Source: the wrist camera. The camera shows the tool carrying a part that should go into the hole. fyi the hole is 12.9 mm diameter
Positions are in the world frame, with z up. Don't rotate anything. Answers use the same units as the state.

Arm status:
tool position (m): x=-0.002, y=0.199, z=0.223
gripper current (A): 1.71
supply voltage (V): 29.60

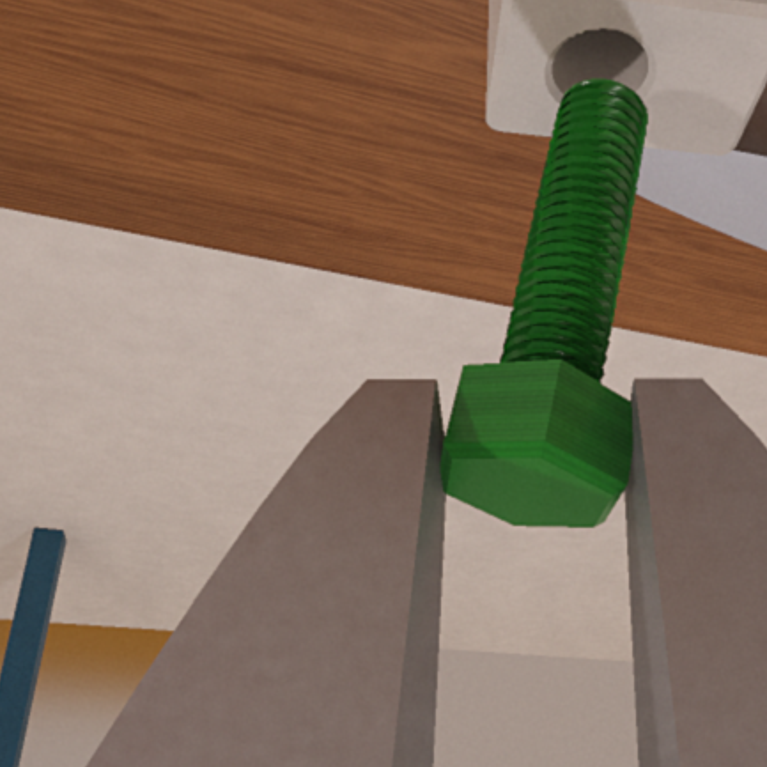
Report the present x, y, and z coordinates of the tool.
x=-0.002, y=0.199, z=0.223
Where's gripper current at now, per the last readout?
1.71 A
